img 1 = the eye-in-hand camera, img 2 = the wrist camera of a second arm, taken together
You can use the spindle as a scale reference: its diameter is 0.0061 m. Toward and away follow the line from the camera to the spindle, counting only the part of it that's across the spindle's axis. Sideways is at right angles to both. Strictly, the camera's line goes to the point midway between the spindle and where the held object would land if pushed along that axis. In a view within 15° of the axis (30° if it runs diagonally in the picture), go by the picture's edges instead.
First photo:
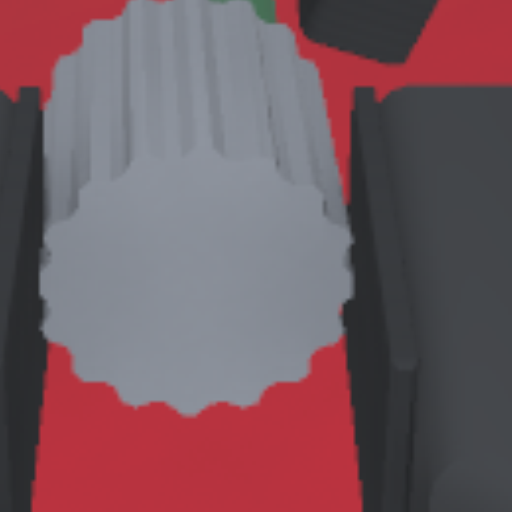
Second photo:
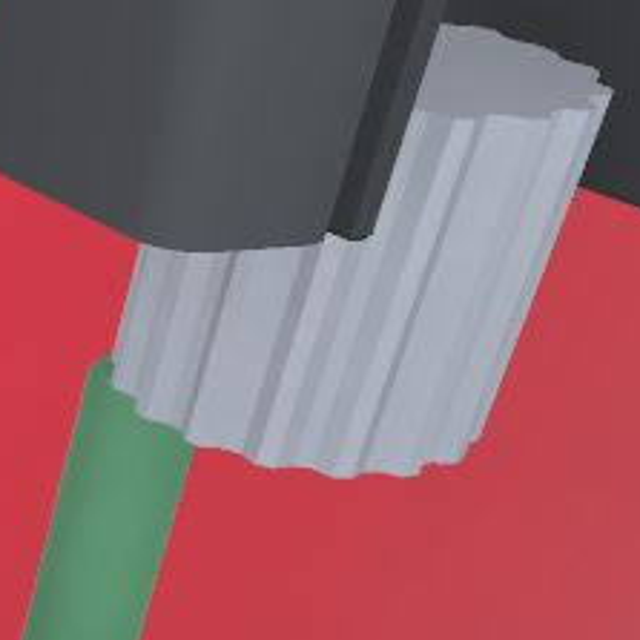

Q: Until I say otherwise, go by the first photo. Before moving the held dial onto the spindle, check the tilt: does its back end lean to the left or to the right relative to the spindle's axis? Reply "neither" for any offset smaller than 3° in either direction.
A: neither
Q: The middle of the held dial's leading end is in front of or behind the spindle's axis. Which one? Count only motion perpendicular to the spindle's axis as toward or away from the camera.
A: In front
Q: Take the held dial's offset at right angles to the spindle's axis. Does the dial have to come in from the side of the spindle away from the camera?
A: No
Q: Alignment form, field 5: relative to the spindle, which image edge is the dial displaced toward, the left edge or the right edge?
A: Left edge
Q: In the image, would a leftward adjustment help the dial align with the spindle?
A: No
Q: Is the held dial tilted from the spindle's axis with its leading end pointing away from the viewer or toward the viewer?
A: Away
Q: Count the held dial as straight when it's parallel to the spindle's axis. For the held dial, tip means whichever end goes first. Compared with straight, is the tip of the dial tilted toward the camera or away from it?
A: The tip is tilted 2° away from the camera.
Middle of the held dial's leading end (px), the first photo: (184, 112)
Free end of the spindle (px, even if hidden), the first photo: (246, 179)
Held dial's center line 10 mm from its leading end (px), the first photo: (191, 211)
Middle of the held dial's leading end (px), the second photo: (289, 396)
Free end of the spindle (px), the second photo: (151, 370)
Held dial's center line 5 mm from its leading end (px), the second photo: (319, 301)
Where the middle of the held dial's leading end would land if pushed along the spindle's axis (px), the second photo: (286, 405)
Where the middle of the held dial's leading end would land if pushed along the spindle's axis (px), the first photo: (184, 107)
